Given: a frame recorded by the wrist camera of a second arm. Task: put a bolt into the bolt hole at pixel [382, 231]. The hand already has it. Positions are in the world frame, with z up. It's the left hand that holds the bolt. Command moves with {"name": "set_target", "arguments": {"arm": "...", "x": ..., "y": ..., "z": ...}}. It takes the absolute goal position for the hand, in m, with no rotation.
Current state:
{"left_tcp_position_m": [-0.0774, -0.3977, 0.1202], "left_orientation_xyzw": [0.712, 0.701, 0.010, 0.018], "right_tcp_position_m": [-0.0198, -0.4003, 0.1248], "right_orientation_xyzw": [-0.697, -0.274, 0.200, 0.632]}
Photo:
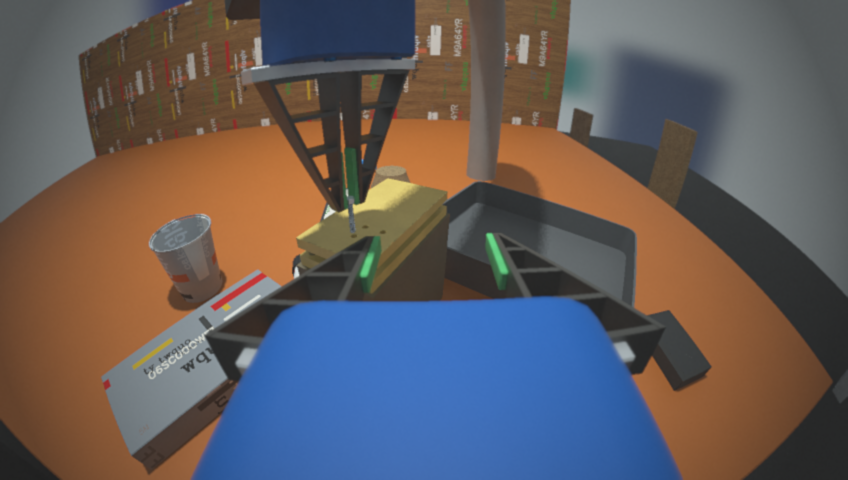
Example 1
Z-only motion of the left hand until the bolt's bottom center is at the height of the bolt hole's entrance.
{"name": "set_target", "arguments": {"arm": "left", "x": -0.0774, "y": -0.3977, "z": 0.1164}}

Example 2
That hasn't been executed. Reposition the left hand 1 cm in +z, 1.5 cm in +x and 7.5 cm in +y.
{"name": "set_target", "arguments": {"arm": "left", "x": -0.0624, "y": -0.3227, "z": 0.1302}}
